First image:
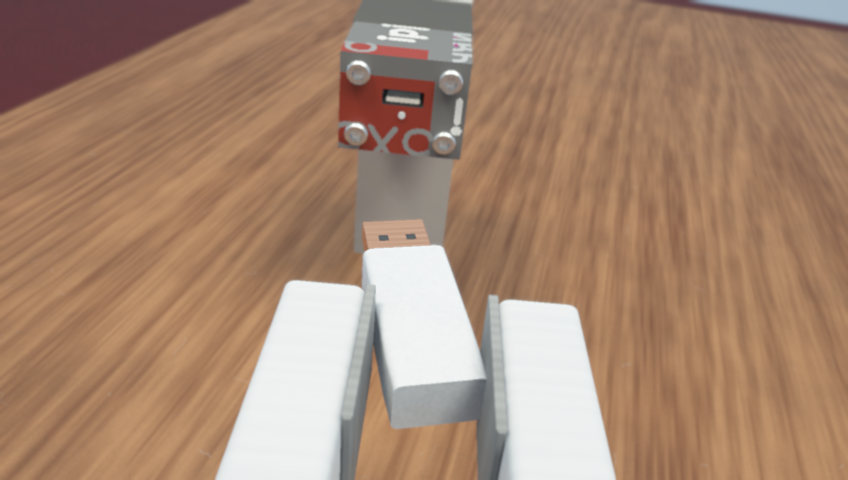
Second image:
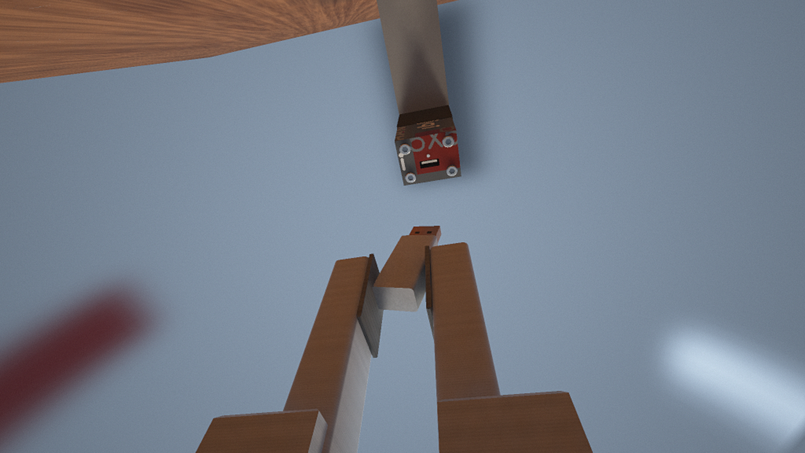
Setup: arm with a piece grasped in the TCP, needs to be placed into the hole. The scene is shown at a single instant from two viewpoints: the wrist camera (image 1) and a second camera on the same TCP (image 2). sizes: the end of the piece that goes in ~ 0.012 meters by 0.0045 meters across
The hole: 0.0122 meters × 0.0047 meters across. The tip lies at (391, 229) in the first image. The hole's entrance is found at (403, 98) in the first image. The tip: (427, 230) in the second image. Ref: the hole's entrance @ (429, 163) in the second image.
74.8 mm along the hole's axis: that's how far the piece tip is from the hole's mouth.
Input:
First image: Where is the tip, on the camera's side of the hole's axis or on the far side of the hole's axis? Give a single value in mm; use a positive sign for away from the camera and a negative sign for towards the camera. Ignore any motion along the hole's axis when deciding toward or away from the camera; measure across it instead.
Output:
-1

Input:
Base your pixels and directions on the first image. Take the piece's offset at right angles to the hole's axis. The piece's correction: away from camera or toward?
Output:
Away from the camera.

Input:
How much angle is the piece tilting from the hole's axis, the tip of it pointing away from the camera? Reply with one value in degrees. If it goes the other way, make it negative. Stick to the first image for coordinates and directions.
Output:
-3

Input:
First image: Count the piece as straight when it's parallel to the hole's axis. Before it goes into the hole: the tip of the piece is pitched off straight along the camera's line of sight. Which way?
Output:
Toward the lens

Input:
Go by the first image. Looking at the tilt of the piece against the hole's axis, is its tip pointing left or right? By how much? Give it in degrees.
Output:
15° left

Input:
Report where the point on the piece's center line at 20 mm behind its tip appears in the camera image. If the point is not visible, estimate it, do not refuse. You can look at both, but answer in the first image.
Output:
(409, 295)

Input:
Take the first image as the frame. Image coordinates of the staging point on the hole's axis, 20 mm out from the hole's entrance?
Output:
(397, 125)

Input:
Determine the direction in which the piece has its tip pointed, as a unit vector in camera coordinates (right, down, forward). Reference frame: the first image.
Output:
[-0.19, -0.60, 0.78]

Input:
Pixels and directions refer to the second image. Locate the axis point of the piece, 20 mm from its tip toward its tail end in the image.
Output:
(415, 256)

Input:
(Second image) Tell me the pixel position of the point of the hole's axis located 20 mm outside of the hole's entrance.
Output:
(430, 176)

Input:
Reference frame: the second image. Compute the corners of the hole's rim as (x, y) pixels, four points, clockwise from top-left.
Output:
(419, 161), (438, 158), (439, 165), (420, 168)

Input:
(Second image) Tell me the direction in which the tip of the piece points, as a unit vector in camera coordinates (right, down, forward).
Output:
[0.30, -0.49, 0.82]

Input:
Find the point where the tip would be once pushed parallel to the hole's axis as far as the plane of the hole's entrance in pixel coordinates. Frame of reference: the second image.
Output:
(425, 166)

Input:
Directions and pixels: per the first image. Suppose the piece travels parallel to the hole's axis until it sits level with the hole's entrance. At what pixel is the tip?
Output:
(413, 95)

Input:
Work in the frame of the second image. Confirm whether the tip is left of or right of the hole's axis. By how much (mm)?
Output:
3 mm left

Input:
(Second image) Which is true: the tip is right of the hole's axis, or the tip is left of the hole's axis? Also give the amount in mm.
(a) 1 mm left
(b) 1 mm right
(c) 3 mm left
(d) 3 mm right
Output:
c
